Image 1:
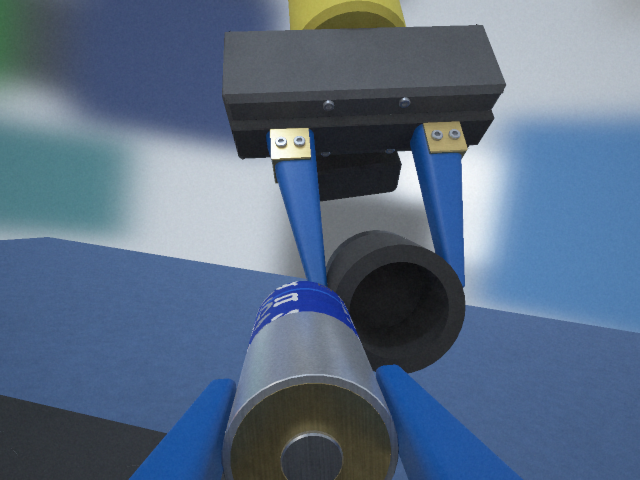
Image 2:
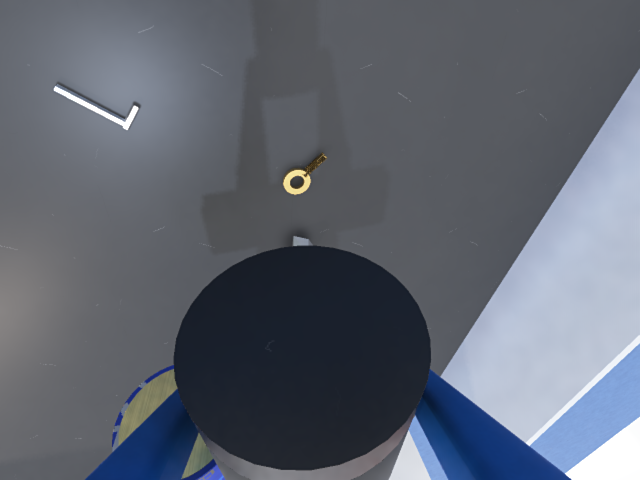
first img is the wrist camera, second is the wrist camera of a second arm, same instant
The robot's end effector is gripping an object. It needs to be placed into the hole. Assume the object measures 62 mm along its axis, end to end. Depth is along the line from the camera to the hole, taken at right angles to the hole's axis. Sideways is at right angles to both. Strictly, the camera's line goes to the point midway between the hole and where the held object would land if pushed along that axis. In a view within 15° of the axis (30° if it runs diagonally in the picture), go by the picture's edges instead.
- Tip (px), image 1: (302, 326)
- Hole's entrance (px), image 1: (399, 311)
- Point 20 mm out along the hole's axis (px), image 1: (418, 334)
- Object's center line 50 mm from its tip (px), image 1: (309, 419)
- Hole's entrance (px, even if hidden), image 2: (308, 417)
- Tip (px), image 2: (178, 417)
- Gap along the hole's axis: 0.4 mm
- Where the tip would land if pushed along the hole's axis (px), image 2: (178, 417)
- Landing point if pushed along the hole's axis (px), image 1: (302, 326)

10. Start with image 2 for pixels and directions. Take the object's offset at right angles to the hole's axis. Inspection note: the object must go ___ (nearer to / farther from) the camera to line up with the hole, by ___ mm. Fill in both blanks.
Nearer to, 15.3 mm

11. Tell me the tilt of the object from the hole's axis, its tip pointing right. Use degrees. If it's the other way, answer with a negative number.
-0.5
